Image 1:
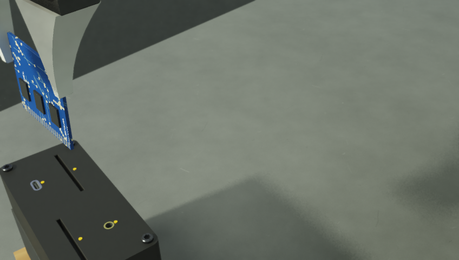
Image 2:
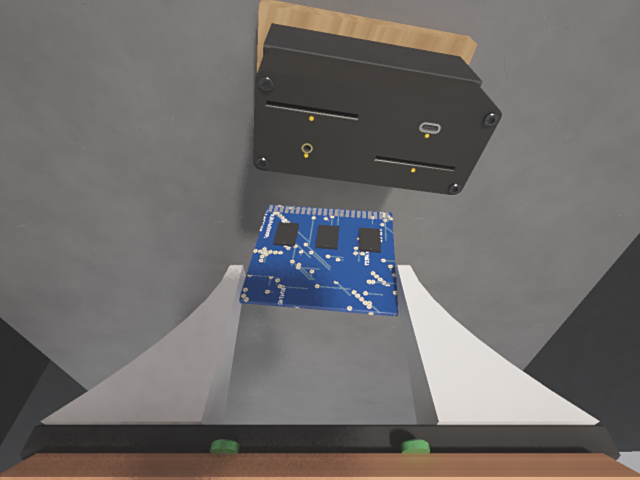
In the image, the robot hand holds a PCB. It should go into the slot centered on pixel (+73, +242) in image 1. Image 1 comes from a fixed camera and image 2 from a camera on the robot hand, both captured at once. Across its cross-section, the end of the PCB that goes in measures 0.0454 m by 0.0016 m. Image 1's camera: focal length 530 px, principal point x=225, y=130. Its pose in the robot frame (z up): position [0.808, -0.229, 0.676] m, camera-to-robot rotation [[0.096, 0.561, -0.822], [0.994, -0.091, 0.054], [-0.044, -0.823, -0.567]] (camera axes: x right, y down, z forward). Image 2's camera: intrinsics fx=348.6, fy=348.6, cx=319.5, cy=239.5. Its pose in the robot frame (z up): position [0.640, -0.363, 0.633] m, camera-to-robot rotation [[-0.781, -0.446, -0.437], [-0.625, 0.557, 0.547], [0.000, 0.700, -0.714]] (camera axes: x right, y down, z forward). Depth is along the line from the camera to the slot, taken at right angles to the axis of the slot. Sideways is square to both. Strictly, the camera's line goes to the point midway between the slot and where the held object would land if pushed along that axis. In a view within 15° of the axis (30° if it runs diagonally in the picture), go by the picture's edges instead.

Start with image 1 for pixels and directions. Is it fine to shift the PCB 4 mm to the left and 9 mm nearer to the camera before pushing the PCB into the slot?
No. Tilt the PCB's rear end 4° to the left and 5° further from the camera, pivoting on its leading end. Twist it 9° clockwise, as seen from its rear end. Then make that move, and slide it straight in.
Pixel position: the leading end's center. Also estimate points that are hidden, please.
x=47, y=127
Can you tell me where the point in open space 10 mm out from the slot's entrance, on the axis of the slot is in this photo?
x=69, y=229
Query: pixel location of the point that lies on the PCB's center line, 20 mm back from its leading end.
x=41, y=93
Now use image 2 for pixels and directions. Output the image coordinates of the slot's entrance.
x=312, y=110
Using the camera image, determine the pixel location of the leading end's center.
x=329, y=209
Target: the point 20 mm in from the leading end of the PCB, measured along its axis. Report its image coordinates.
x=324, y=250
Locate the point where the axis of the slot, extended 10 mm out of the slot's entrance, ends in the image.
x=312, y=119
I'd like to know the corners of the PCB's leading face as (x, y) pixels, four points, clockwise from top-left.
x=269, y=204, x=391, y=212, x=390, y=215, x=269, y=207
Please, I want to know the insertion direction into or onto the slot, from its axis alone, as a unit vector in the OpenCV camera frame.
[0.00, -0.70, 0.71]
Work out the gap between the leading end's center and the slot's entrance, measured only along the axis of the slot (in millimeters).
70
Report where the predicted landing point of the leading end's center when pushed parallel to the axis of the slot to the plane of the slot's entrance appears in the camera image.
x=326, y=122
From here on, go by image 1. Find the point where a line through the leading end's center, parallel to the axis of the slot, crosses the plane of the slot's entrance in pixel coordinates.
x=76, y=229
